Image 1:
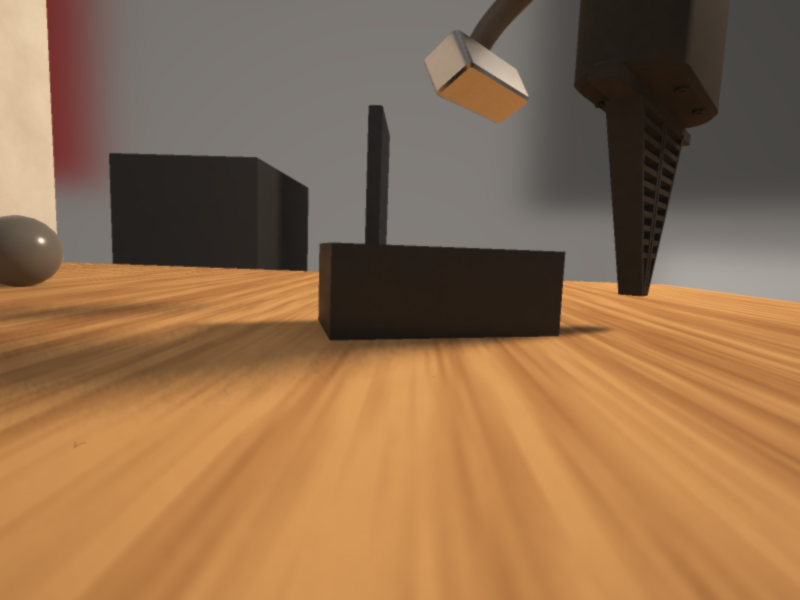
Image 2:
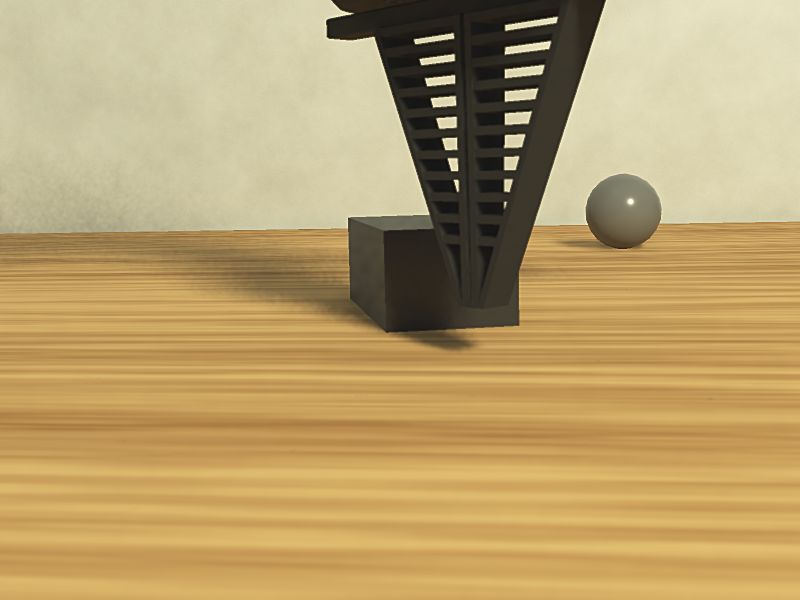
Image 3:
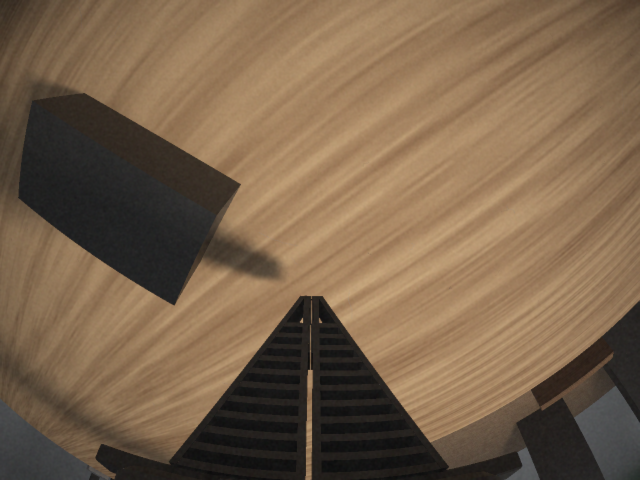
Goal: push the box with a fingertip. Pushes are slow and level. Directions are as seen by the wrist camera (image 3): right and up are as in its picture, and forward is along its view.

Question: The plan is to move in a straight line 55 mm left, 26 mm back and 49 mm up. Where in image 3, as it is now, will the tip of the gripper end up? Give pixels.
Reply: [165, 185]

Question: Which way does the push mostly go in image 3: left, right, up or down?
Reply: left

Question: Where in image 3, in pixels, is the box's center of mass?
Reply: [116, 188]

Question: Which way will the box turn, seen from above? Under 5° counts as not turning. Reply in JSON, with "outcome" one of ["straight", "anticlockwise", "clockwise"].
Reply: {"outcome": "anticlockwise"}
